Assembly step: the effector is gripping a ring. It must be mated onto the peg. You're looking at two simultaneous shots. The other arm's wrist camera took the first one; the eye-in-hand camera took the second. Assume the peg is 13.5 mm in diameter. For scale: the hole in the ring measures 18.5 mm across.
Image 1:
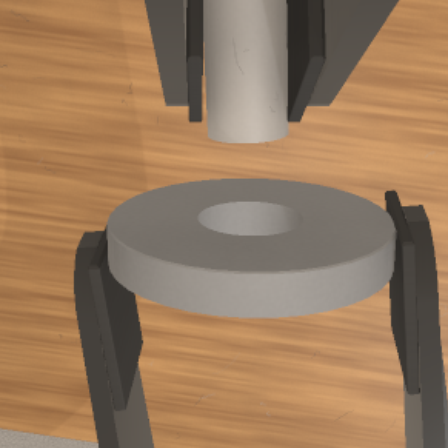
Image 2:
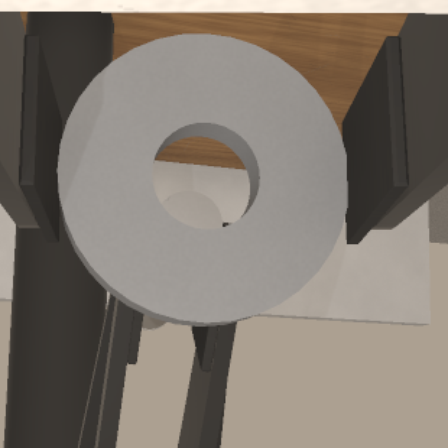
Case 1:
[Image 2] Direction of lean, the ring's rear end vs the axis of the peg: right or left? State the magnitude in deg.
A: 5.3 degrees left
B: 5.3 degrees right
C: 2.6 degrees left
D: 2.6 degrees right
D

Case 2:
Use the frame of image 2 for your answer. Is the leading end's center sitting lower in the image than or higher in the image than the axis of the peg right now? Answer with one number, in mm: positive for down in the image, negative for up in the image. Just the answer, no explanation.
-3.2

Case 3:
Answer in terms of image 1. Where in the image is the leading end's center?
(250, 217)

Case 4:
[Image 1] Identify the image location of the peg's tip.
(248, 133)

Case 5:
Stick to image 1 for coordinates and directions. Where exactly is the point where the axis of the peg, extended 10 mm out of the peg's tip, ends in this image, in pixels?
(250, 191)

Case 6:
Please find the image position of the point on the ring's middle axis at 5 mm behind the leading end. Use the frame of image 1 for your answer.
(250, 244)

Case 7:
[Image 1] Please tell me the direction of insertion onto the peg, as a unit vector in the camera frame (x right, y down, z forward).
[-0.05, -0.95, -0.29]

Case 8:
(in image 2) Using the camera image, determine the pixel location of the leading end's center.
(199, 186)

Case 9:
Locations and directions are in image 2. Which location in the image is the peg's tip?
(188, 224)

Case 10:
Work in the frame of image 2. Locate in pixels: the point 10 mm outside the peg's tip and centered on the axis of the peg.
(194, 212)

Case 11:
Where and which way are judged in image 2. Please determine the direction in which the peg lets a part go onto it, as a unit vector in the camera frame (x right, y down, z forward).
[-0.07, 0.10, 0.99]

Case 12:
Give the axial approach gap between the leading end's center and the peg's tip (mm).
15.9 mm

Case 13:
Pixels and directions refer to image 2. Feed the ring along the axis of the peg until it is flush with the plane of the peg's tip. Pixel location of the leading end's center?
(189, 208)

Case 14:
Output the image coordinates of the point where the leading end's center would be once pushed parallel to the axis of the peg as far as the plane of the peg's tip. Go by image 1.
(247, 129)
